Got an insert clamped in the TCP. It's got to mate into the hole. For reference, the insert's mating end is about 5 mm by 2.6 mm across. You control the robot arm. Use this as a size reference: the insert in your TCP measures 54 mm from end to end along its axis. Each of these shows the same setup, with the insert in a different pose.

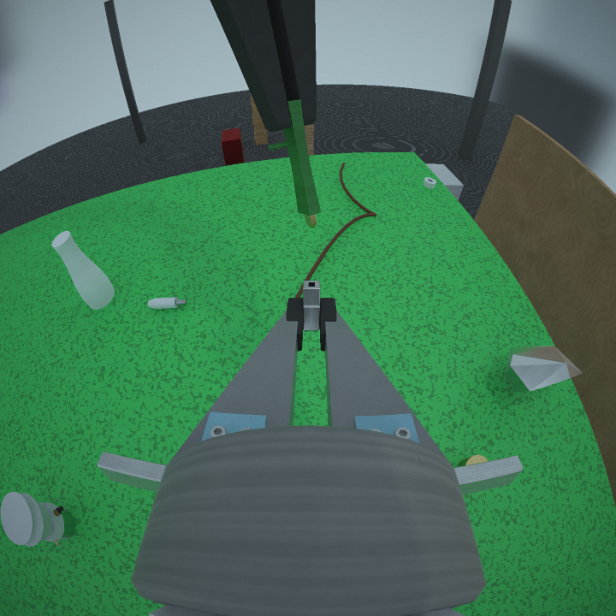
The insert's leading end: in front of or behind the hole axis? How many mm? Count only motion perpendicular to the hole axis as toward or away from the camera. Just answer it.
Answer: 3.7 mm in front
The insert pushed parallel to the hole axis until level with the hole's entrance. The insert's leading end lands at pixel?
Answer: (311, 287)

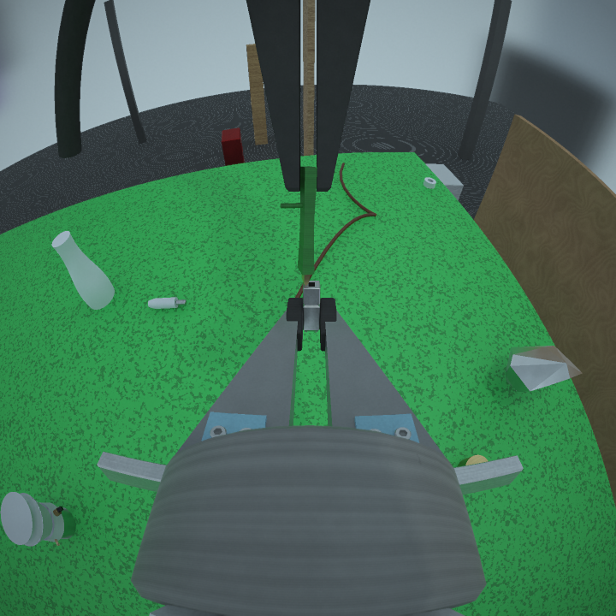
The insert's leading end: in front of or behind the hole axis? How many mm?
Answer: 0.6 mm in front
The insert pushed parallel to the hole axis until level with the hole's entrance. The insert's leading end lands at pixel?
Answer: (305, 284)

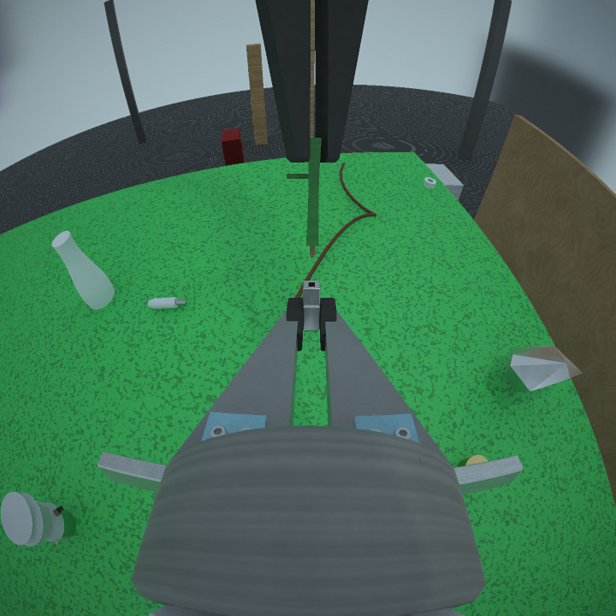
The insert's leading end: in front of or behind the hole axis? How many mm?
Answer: 2.1 mm behind
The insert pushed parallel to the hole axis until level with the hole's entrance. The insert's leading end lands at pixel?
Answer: (311, 282)

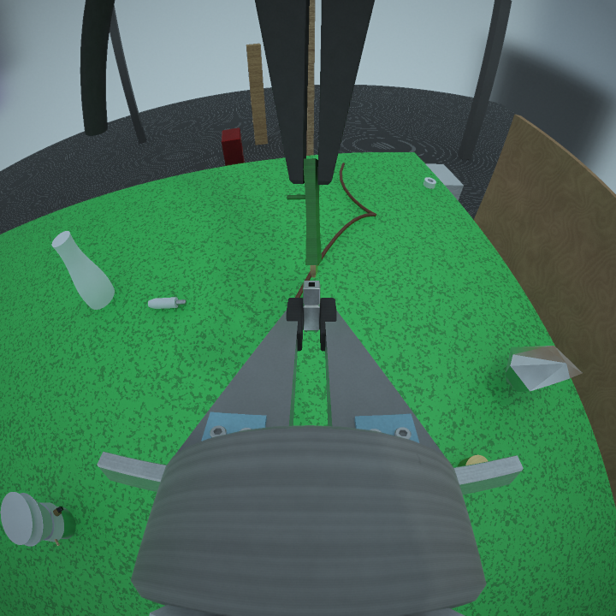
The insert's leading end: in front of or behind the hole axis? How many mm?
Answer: 0.0 mm
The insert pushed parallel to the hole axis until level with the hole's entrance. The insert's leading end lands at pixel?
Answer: (314, 284)
